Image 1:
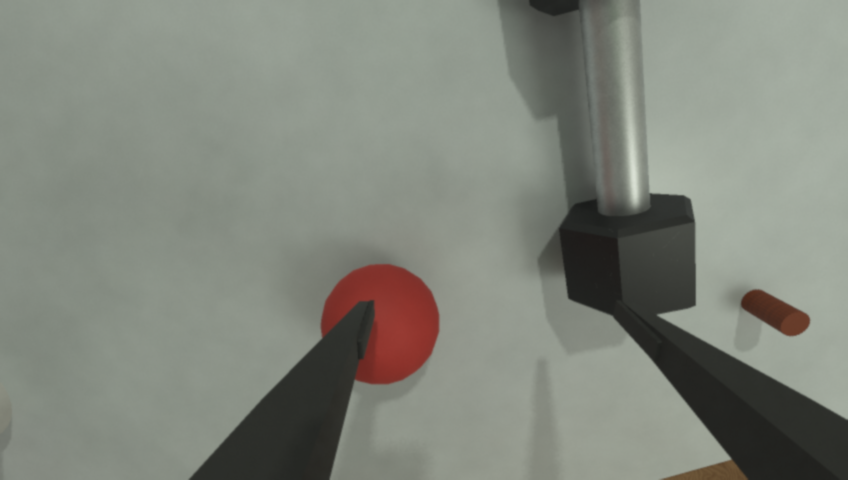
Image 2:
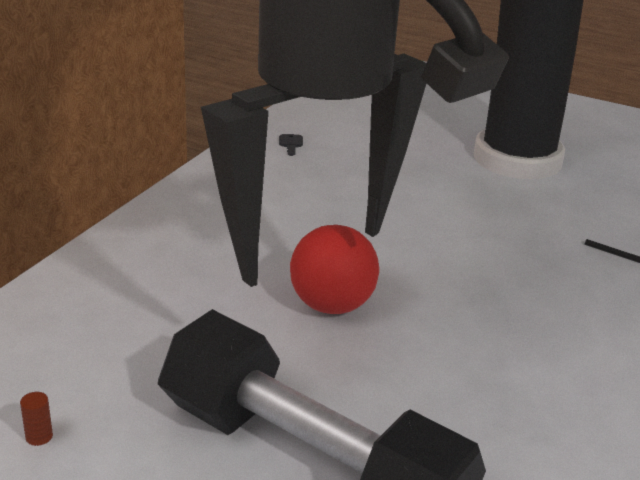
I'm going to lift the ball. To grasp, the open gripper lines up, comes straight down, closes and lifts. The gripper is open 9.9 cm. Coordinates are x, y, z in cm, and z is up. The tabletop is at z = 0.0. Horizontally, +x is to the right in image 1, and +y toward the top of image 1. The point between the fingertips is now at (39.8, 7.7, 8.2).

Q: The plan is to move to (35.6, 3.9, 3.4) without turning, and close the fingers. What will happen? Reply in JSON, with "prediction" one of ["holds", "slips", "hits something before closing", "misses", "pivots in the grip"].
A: {"prediction": "holds"}

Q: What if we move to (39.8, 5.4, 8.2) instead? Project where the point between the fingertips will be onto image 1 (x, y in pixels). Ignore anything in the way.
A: (490, 356)

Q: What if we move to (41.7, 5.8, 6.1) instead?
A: (523, 322)

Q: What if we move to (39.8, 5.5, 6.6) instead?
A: (485, 334)

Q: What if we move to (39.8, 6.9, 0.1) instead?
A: (471, 256)

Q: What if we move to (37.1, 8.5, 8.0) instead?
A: (427, 289)

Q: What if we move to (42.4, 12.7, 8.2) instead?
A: (570, 190)
